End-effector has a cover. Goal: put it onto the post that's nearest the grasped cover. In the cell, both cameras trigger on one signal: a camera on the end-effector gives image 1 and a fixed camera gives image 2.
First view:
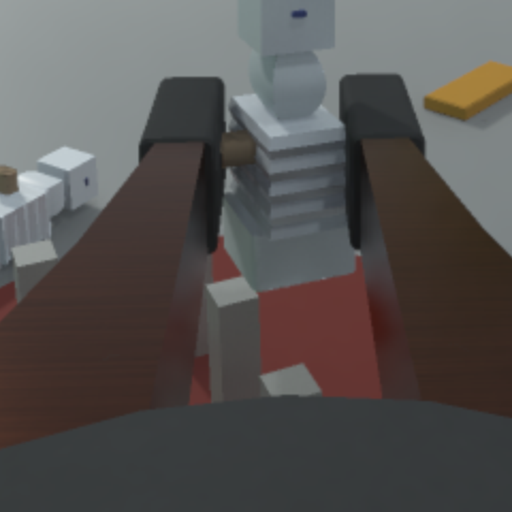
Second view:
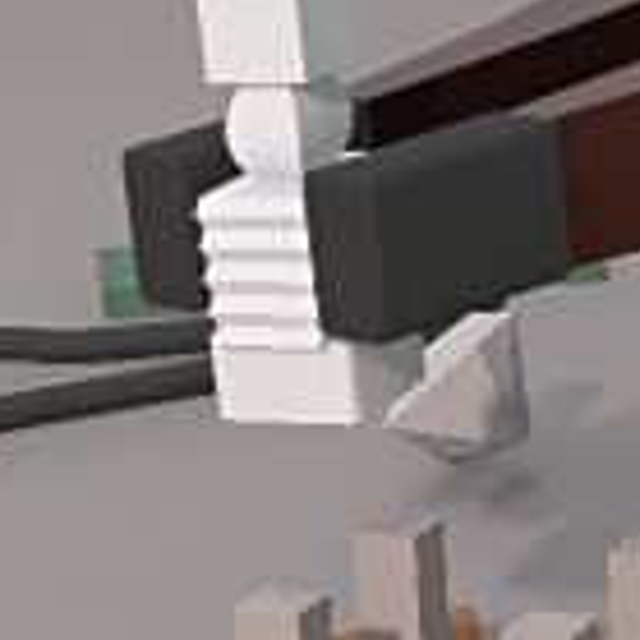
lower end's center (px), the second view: (324, 400)
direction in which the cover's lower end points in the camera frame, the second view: [0.11, 0.96, 0.27]

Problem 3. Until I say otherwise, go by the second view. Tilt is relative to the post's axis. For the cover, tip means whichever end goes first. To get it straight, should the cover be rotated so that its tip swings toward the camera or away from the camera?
Toward the camera

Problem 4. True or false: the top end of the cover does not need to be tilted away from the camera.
False
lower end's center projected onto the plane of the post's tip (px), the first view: (290, 346)

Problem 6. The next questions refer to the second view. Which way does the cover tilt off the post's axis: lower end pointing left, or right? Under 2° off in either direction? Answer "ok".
right

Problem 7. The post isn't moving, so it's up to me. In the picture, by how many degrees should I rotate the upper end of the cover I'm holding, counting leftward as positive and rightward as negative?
-3.3°

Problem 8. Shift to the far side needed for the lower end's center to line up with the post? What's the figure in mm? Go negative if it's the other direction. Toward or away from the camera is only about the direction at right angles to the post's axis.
+6.1
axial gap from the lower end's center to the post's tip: 16.0 mm

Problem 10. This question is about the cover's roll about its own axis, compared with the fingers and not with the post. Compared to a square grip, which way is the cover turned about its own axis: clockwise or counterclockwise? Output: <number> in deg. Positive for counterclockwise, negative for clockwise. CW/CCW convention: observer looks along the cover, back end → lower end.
+19.2
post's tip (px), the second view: (398, 525)
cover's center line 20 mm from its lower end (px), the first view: (286, 140)
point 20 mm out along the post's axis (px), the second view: (387, 346)
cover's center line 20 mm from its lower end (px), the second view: (302, 217)

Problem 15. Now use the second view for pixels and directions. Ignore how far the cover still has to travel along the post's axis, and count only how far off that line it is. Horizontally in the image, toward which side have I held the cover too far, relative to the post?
The left.

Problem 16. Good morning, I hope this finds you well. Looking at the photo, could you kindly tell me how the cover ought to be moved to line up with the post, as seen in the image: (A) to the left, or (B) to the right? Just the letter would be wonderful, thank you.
B
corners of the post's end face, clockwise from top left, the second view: (352, 532), (382, 513), (443, 518), (414, 537)
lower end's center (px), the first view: (288, 259)
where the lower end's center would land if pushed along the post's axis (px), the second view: (334, 545)
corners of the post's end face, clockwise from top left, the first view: (259, 375), (303, 363), (321, 391), (276, 404)
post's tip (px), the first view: (290, 383)

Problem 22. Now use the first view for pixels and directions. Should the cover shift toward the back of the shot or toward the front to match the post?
Toward the front

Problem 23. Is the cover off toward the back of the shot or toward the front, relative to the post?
Toward the back
